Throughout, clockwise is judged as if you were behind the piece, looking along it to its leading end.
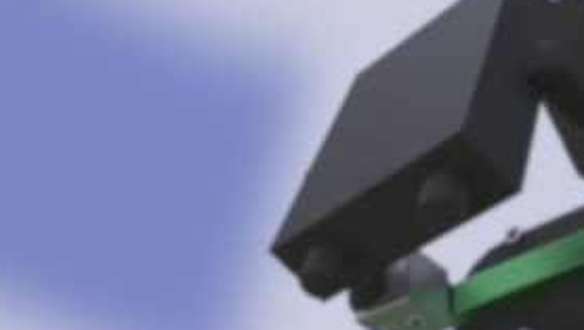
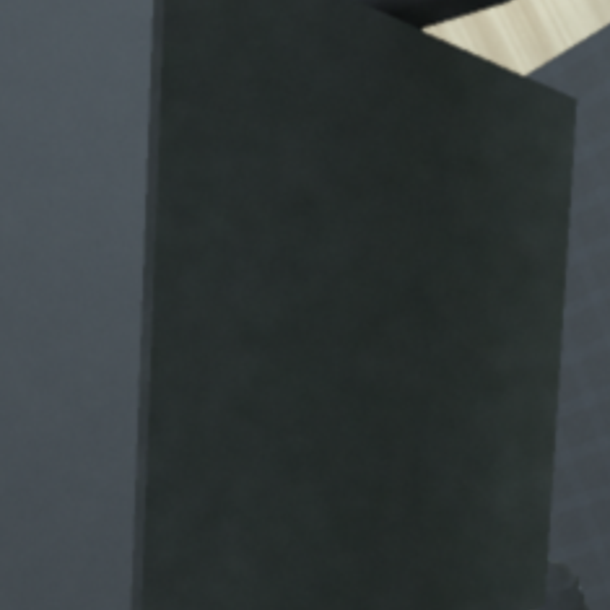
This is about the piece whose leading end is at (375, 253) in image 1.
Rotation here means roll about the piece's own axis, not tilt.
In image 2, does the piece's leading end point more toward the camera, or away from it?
away
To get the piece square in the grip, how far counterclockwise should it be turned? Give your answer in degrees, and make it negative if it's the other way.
+5.4
